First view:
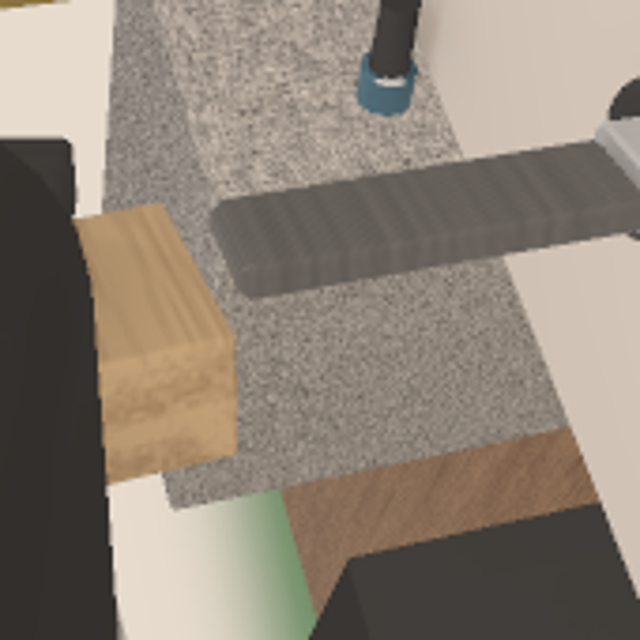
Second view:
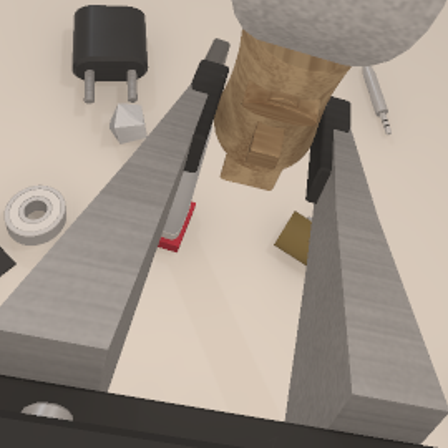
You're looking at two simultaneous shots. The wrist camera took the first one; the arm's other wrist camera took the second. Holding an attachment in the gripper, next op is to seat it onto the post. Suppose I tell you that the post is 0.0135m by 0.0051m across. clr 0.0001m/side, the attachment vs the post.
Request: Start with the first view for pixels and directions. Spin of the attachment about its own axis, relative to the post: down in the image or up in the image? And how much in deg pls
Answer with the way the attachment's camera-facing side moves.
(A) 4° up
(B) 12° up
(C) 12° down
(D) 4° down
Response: A
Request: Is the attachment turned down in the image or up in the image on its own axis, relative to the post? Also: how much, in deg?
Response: up, 4°
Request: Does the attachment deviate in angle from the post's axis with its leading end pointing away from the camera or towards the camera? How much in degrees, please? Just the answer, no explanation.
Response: away, 2°
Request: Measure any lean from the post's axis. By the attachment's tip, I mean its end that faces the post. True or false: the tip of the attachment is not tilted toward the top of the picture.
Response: False
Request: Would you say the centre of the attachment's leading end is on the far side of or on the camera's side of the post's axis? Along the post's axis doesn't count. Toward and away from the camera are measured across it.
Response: camera's side
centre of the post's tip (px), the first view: [224, 250]
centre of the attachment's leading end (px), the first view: [198, 323]
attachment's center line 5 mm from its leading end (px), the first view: [141, 335]
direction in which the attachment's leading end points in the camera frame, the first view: [0.94, -0.18, 0.27]
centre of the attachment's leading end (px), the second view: [255, 146]
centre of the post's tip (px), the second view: [216, 53]
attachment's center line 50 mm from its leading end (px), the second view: [310, 14]
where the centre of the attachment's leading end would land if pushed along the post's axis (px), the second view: [246, 167]
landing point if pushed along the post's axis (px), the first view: [324, 300]
